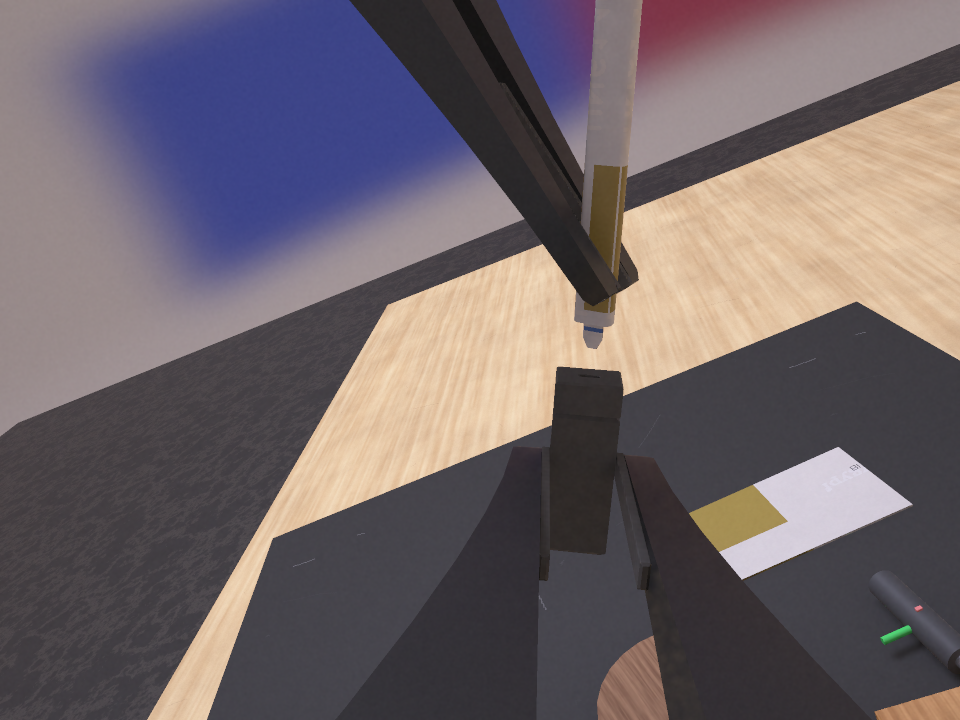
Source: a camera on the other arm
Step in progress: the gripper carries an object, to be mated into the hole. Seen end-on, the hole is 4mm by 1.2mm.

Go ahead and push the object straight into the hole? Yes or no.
No. Tilt the object's tail end 3.8° further from the camera, pivoting on its leading end. Turn it 20.5° anticlockwise, as seen from its tail end. Move the object 3.2 mm further from the camera. Then push it straight in.
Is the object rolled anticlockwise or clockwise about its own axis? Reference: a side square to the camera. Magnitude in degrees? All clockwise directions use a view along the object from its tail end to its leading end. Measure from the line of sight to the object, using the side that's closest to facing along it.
18.0° clockwise
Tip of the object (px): [591, 348]
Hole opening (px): [589, 376]
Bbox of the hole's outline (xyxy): [578, 374, 599, 377]
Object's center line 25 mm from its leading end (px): [602, 208]
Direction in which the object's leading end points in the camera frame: [-0.02, 0.93, 0.37]
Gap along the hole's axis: 6.4 mm
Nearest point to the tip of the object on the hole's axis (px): [592, 342]
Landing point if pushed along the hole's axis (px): [588, 381]
